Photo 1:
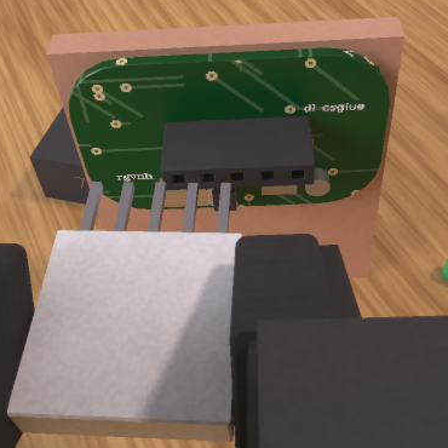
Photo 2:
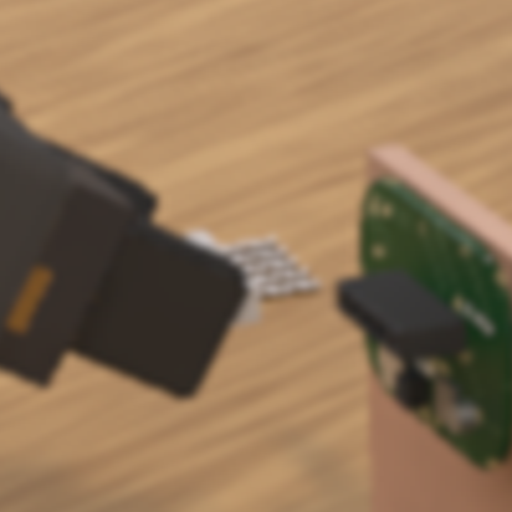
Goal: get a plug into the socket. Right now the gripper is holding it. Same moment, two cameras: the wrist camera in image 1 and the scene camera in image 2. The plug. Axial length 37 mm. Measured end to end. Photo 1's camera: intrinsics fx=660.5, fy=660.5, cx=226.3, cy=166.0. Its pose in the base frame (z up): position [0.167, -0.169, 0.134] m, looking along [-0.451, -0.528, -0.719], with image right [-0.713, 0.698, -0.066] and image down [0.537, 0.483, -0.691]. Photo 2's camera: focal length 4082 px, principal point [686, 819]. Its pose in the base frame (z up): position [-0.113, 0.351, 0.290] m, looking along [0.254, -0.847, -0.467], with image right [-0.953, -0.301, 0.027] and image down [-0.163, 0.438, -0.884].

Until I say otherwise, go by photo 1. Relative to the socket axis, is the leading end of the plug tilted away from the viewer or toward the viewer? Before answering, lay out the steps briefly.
Leading end at [161, 185]
30 mm back along its center line: [130, 369]
If it were straight, that would be at [143, 364]
The difference has a component of 6.1 px away from the viewer
At about 3.78 px/mm, that's 6.1 / 3.78 = 1.6 mm
Its tail end leans asin(1.6 / 30) = 3° that way, so its leading end points toward the viewer
Final answer: toward
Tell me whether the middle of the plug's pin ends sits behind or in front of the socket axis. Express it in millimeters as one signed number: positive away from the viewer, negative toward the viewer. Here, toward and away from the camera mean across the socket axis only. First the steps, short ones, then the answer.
Photo 1: leading end at [161, 185], socket at [237, 178]
Photo 2: leading end at [296, 264], socket at [366, 321]
Let g be the gap along the axis, d the offset away from photo 1's camera, and s the offset to the right in photo 1
s ≈ -12.4 mm
In photo 1 it looks 1.1 mm out along the axis: 0.73 g + 0.68 d + 0.05 s = 1.1
In photo 2 it looks -10.7 mm across the axis (down is positive): 0.87 d + 0.5 s = -10.7
Solving: g = 7.2 mm, d = -5.2 mm
Final answer: -5.2
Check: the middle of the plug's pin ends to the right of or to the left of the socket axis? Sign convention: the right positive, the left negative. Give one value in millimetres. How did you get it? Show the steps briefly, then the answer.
Leading end at [161, 185], socket at [237, 178]
Gap along the axis ≈ 7.2 mm
Pushed straight in, it lands at [164, 152]
Its miss has a component of 74.2 px to the left
Scale that way ≈ 6.0 px/mm
Offset = 74.2 / 6.0 = 12.4 mm
Final answer: -12.4
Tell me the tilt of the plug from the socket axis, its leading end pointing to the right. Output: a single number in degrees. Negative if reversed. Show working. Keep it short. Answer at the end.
Leading end at [161, 185]
30 mm back along its center line: [130, 369]
If it were straight, that would be at [143, 364]
The difference has a component of 12.8 px to the left
At about 8.01 px/mm, that's 12.8 / 8.01 = 1.6 mm
Its tail end leans asin(1.6 / 30) = 3° that way, so its leading end points to the right
Final answer: 3
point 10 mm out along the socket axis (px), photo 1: [238, 224]
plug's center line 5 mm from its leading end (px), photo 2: [267, 269]
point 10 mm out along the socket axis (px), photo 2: [309, 330]
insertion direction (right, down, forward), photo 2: [0.89, -0.20, 0.42]
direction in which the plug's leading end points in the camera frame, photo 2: [0.91, -0.21, 0.35]
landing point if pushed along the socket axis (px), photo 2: [337, 258]
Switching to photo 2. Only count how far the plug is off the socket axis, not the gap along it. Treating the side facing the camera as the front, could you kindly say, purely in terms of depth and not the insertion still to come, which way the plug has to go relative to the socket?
Toward the front
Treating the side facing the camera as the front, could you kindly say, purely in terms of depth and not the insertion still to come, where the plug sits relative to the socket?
Behind it
